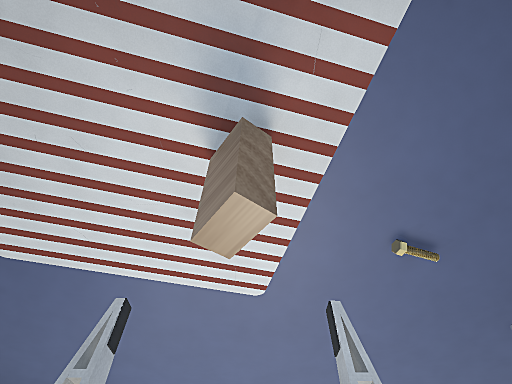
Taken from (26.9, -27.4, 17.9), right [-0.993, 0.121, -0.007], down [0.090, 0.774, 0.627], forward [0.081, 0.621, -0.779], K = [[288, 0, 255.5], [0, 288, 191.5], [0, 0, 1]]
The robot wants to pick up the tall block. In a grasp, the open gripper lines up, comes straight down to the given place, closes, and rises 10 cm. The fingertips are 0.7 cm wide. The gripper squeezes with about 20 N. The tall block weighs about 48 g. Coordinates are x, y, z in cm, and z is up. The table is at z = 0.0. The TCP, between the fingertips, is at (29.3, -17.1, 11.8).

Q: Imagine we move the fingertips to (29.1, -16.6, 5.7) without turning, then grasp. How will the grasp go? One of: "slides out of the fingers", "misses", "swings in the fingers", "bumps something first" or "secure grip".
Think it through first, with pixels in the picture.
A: Open fingertips: (175, 206) and (311, 208)
Their height above the table: 5.7 cm
Way in: clear.
The fingers overlap it by 2.2 cm from their tips.
Width at the pads: 3.4 cm
Once gripped, the pads press on it about 10° from head-on.
Weight: about 48 g
Center of mass: (236, 181), 0.6 cm horizontally from the middle of where it's gripped
The pads can hold that.
Answer: secure grip
